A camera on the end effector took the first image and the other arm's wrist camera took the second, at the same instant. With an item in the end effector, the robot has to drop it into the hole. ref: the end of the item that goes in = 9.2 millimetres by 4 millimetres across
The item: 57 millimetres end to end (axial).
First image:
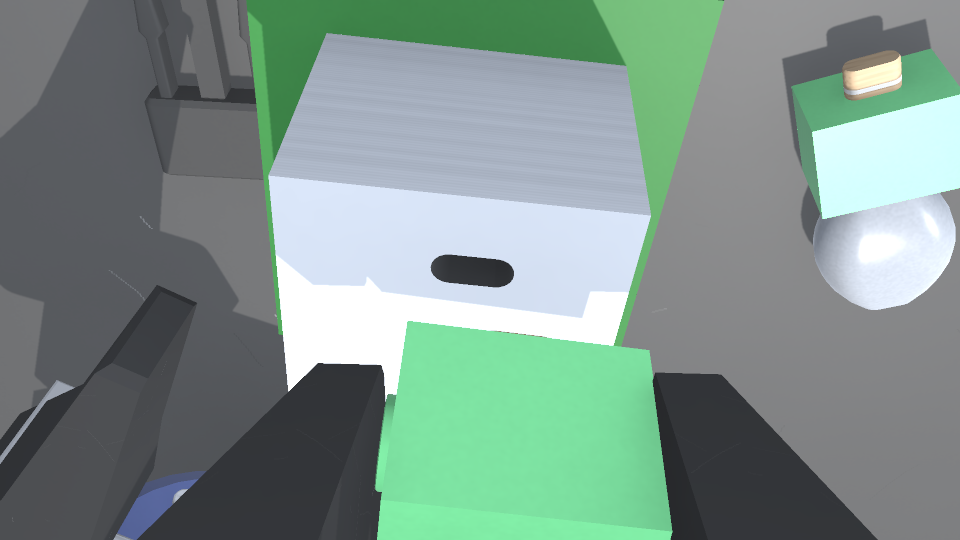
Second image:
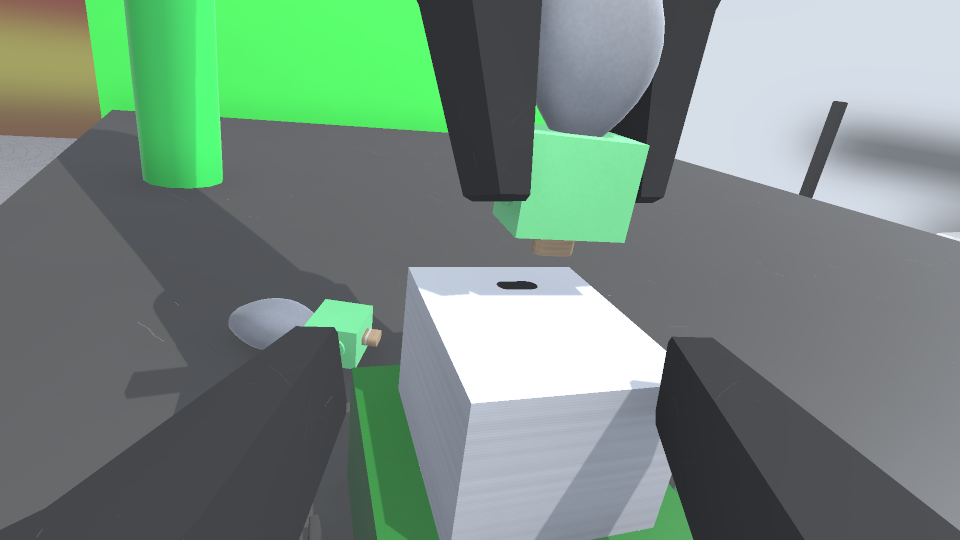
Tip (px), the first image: (517, 345)
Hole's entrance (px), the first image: (472, 271)
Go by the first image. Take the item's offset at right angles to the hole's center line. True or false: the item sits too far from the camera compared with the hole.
True
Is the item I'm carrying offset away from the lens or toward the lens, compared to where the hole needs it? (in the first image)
It's offset away from the lens.
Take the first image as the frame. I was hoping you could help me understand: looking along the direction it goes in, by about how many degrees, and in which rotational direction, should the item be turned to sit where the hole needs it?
2° counterclockwise
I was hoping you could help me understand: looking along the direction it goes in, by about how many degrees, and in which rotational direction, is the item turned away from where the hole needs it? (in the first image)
2° clockwise
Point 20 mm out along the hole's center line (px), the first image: (460, 410)
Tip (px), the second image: (551, 252)
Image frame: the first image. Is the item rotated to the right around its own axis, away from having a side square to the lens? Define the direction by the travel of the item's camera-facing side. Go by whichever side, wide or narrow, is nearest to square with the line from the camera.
Yes
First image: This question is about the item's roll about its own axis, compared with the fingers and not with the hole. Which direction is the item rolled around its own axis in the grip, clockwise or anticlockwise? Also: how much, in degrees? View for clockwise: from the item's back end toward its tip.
Clockwise, 8 degrees
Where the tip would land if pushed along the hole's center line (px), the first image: (518, 290)
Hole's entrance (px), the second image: (517, 285)
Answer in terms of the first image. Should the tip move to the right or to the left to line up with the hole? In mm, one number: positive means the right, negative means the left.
-5.4
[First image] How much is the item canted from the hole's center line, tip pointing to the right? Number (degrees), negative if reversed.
0
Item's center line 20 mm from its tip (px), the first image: (515, 508)
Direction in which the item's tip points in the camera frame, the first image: [0.04, -0.67, 0.74]
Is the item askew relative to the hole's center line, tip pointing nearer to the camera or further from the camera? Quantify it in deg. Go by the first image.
0 degrees
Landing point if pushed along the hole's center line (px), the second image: (544, 289)
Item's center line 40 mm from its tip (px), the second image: (592, 52)
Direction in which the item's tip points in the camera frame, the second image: [-0.14, 0.92, 0.38]
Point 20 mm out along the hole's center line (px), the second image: (532, 197)
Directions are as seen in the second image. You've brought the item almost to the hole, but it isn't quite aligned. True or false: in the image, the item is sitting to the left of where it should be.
False
